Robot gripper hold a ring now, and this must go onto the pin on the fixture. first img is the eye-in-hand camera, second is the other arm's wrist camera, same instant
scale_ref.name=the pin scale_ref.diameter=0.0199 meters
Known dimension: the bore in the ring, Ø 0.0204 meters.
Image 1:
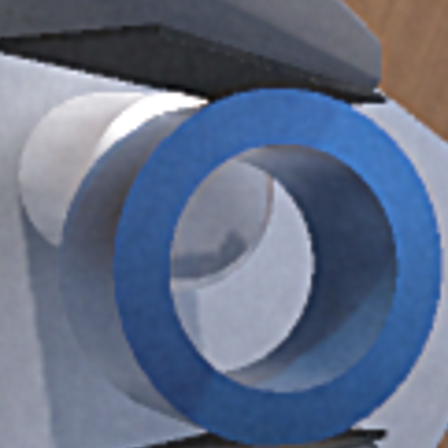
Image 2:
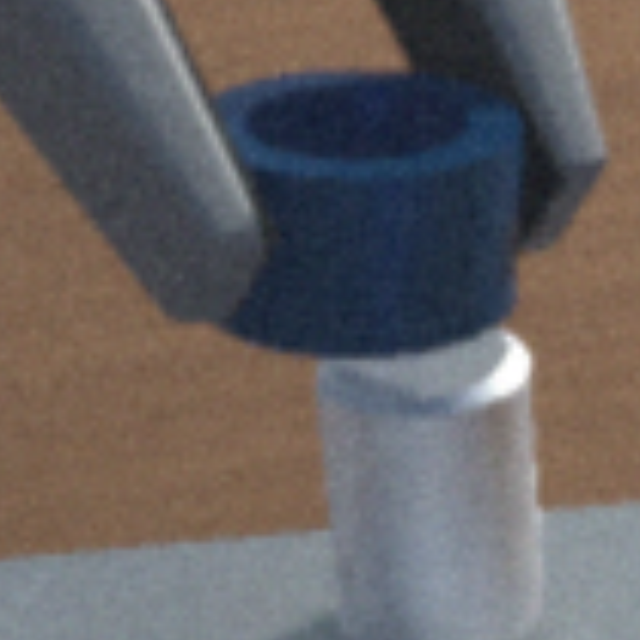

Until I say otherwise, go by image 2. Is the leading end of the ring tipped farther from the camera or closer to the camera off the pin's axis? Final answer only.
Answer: closer
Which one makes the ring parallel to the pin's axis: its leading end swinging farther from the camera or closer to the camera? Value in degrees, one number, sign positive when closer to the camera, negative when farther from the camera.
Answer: -4
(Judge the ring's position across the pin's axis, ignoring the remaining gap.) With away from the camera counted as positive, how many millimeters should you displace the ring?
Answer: 2.9 mm
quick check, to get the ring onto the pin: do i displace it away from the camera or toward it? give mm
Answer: away from the camera, 2.9 mm
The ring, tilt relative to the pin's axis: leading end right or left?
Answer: left
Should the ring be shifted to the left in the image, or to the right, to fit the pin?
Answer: It should be shifted to the right.
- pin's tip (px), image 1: [187, 194]
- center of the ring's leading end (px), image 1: [214, 264]
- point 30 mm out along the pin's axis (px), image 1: [322, 222]
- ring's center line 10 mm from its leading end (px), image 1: [255, 266]
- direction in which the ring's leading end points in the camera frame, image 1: [-0.48, -0.02, 0.88]
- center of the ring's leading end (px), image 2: [358, 297]
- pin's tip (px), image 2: [420, 355]
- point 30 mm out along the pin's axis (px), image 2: [395, 60]
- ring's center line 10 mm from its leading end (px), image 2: [357, 196]
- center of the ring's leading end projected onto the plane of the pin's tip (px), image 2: [365, 374]
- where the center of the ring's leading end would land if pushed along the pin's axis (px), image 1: [184, 254]
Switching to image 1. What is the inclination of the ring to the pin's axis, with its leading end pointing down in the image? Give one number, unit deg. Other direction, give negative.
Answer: 6
